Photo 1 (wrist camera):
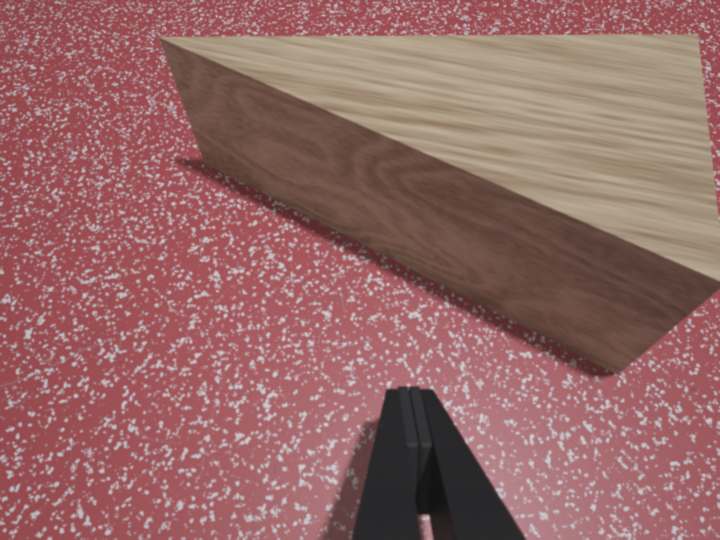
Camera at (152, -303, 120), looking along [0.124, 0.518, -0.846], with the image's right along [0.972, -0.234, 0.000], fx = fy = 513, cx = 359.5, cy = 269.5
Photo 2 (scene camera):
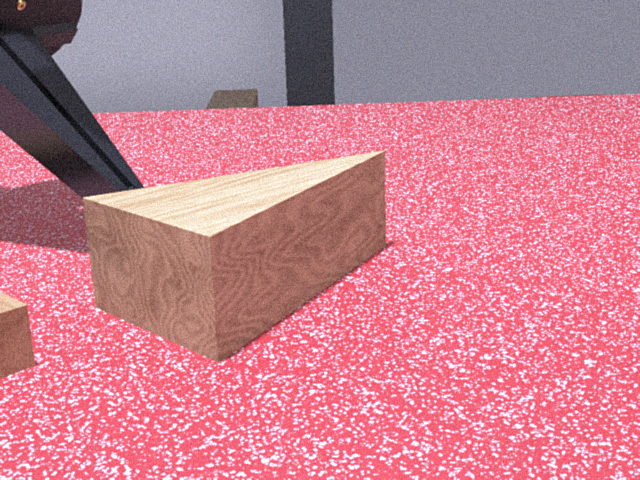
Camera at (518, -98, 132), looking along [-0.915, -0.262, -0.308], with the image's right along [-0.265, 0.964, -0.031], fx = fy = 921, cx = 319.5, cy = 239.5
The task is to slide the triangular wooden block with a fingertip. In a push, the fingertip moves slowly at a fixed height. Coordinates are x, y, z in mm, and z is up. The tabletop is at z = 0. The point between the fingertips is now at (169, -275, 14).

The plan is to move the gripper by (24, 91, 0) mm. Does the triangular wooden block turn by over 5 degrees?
Yes.

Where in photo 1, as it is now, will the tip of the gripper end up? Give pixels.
(398, 109)

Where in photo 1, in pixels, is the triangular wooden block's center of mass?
(485, 169)

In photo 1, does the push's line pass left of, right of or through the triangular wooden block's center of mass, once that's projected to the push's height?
Left of it
